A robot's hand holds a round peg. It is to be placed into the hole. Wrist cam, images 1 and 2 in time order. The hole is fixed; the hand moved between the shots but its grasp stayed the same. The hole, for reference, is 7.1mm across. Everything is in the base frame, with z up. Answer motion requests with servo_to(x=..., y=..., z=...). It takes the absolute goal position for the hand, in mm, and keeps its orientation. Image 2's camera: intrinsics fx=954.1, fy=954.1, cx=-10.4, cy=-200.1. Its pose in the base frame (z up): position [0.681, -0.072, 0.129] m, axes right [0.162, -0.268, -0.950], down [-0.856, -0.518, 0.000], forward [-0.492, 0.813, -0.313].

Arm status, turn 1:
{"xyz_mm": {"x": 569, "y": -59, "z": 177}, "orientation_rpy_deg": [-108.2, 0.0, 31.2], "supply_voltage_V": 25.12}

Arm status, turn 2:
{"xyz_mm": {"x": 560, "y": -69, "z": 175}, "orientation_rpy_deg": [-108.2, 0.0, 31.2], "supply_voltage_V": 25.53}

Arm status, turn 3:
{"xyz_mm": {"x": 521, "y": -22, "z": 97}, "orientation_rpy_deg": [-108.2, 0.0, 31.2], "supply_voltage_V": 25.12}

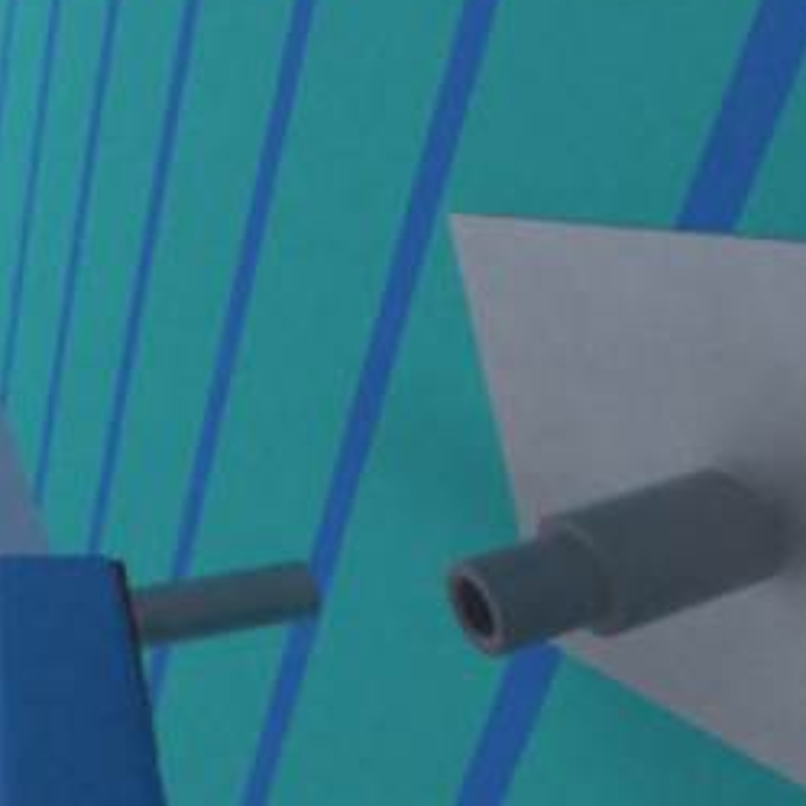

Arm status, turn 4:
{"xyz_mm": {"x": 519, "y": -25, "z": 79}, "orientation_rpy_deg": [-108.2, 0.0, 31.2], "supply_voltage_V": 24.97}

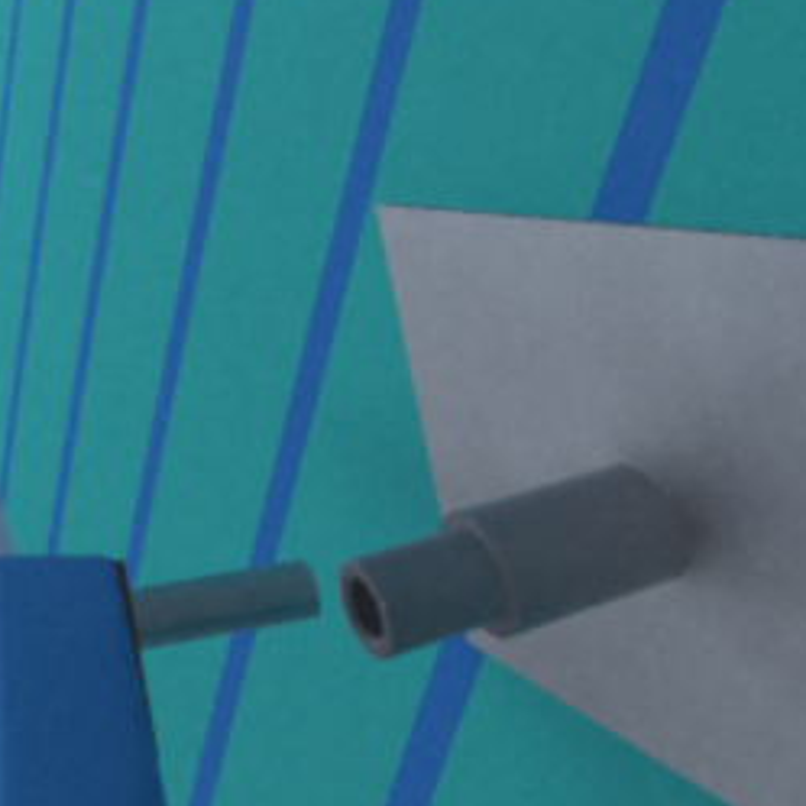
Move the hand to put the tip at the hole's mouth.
servo_to(x=516, y=-28, z=70)
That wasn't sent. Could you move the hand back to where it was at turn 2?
servo_to(x=560, y=-69, z=175)
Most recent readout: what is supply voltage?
24.97 V
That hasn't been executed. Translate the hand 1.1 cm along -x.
servo_to(x=508, y=-25, z=79)
